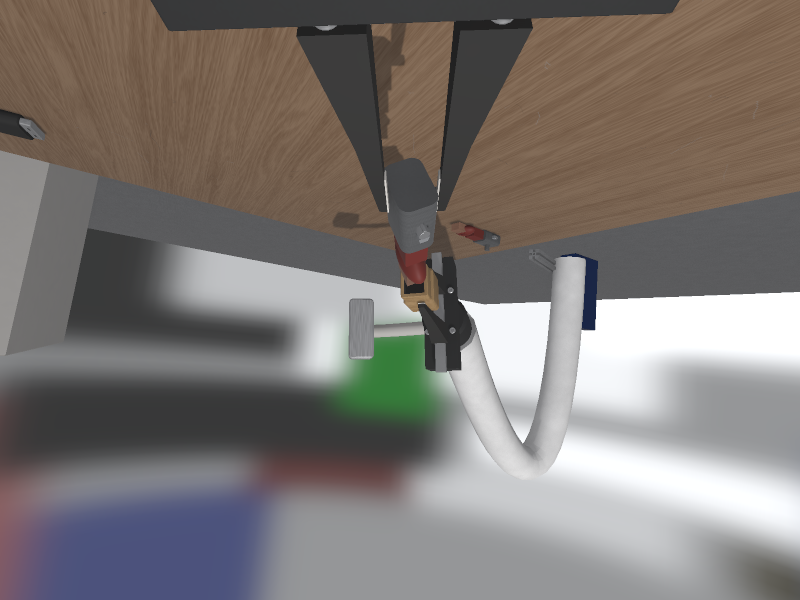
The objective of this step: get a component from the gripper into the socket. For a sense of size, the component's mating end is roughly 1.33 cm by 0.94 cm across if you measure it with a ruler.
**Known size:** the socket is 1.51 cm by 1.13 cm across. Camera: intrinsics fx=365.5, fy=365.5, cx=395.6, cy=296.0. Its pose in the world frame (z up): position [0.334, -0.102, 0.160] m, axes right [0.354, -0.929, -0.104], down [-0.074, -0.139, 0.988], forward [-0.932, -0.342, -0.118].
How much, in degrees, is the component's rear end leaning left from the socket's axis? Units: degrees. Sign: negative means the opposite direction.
-13
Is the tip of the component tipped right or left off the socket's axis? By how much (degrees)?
13° left
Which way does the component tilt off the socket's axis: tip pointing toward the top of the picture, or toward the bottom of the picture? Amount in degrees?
6° down
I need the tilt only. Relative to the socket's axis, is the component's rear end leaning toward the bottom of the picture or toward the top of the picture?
up
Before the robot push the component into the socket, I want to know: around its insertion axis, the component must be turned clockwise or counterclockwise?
Clockwise
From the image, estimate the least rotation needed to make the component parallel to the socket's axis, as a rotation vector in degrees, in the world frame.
[6, -5, 12]
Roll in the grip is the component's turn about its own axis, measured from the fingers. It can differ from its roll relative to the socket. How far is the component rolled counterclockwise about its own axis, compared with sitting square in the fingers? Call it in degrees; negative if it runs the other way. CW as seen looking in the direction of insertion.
21
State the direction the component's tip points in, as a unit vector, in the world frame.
[-0.88, -0.40, 0.24]
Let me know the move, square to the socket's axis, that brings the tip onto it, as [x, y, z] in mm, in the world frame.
[-1.0, 1.3, -0.7]
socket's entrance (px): (413, 280)
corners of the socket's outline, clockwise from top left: (404, 269), (422, 267), (423, 291), (405, 293)
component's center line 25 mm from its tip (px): (410, 253)
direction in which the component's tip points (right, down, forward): [0.04, 0.36, 0.93]
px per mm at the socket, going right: 1.6
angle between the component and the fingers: 0°
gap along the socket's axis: 15.2 mm
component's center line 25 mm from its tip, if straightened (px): (399, 258)
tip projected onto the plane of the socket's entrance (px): (416, 281)
